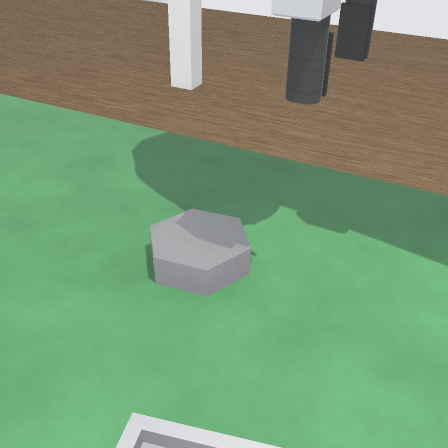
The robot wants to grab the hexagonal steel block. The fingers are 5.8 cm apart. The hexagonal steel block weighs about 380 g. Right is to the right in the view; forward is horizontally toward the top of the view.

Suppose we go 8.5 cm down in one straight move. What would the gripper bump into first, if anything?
Nothing
